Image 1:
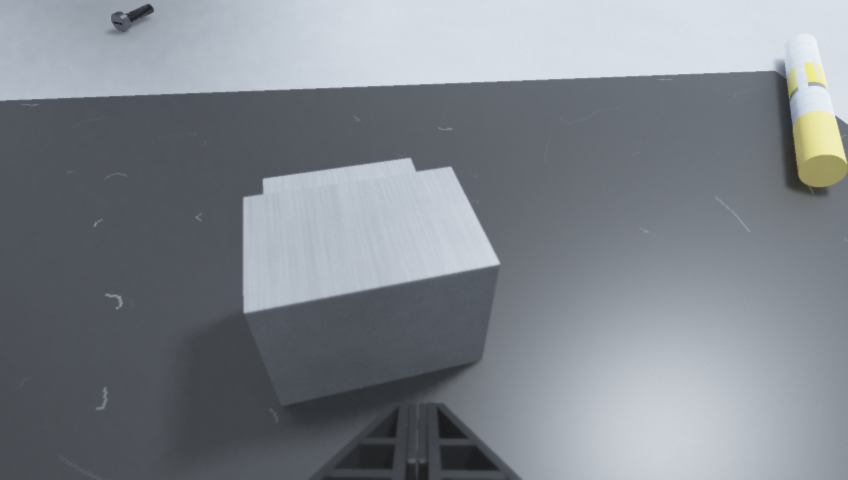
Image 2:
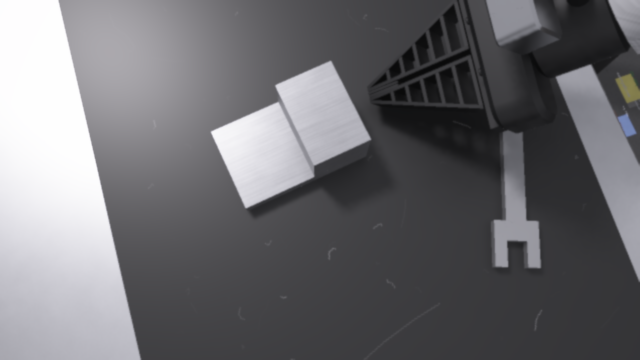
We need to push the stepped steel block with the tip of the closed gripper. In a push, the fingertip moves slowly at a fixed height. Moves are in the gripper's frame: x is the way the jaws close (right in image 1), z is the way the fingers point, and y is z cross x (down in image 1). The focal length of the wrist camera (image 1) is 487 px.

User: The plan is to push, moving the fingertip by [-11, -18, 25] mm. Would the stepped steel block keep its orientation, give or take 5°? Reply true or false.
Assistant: true
